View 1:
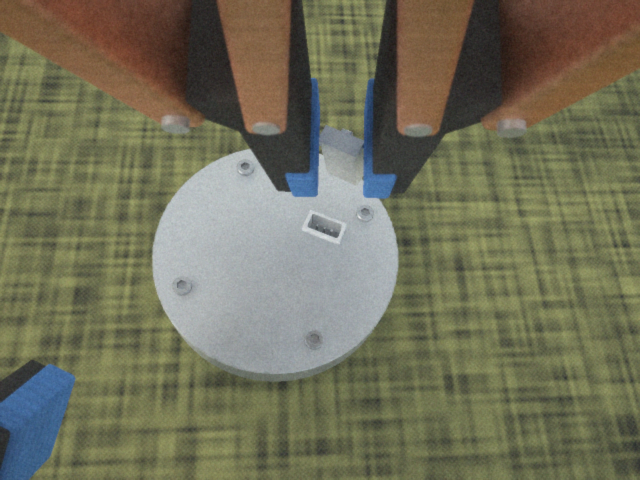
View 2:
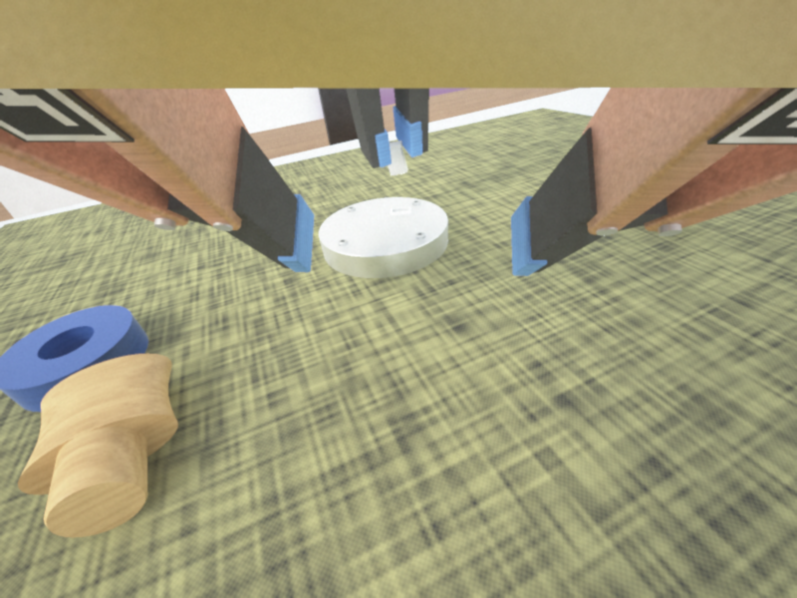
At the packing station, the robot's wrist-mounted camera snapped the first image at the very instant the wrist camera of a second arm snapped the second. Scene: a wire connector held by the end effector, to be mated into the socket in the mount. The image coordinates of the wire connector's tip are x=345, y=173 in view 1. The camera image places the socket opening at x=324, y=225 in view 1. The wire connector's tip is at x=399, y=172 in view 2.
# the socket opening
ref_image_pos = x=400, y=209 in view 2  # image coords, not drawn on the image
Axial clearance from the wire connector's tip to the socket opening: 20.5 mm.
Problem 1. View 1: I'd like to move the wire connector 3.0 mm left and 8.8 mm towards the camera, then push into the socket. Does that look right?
Not yet. Tilt the wire connector's back end 11° right and 4° away from the camera, pivoting on its leading end. Roll it 8° counterclockwise, as seen from its back end. Then make that move, and push it straight in.

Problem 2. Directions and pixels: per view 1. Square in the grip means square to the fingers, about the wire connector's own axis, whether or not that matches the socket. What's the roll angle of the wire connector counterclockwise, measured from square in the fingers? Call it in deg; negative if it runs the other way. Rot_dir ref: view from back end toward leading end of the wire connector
-28

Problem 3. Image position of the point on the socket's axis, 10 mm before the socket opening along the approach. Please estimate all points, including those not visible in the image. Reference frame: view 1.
x=327, y=212

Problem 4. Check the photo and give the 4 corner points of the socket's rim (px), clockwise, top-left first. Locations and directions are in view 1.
x=312, y=213, x=343, y=225, x=337, y=238, x=306, y=226

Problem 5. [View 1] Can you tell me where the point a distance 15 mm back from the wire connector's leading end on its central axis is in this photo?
x=341, y=146

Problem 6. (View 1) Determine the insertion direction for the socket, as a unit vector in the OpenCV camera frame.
[-0.08, 0.41, 0.91]

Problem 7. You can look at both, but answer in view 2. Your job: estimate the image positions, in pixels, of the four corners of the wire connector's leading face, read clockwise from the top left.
x=392, y=172, x=408, y=169, x=407, y=172, x=390, y=176

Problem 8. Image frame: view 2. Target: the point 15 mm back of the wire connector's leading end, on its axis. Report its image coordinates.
x=392, y=149

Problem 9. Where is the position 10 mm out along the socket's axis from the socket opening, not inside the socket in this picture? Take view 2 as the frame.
x=399, y=194

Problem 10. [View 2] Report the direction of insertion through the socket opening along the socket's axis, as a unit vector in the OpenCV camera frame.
[0.10, 0.79, 0.61]

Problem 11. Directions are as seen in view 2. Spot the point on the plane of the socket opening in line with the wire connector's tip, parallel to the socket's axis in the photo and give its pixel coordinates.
x=402, y=204

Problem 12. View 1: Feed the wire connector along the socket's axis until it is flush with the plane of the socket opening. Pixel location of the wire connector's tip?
x=338, y=204

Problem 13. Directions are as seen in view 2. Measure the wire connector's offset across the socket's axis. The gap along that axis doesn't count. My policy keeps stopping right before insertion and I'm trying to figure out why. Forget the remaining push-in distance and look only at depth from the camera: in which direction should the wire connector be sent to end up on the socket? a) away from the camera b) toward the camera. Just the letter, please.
b
